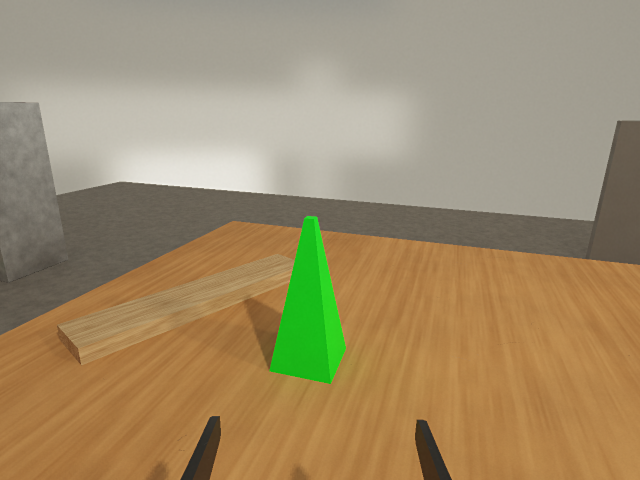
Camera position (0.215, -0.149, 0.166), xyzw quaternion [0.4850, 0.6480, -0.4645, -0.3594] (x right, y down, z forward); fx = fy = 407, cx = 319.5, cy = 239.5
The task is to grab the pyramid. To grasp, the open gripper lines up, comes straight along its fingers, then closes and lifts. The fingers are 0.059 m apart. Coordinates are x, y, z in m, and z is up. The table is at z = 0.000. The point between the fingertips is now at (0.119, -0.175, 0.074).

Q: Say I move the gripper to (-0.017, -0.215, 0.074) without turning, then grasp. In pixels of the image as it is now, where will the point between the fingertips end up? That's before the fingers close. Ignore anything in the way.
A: (316, 260)

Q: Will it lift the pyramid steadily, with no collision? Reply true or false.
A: true

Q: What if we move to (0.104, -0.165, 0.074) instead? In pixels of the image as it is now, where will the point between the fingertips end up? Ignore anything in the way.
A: (359, 401)

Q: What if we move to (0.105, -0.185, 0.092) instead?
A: (299, 343)

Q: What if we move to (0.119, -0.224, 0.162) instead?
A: (143, 118)

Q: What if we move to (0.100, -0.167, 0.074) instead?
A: (355, 392)
